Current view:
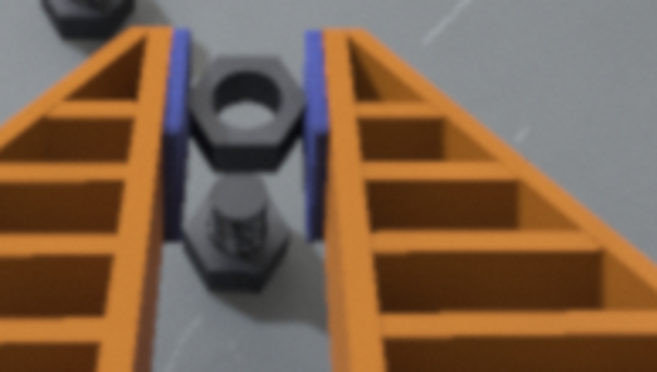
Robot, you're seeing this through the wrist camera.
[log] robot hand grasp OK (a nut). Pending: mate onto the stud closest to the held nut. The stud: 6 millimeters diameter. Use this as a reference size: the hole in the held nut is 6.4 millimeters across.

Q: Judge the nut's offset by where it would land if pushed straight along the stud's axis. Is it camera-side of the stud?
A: Yes.
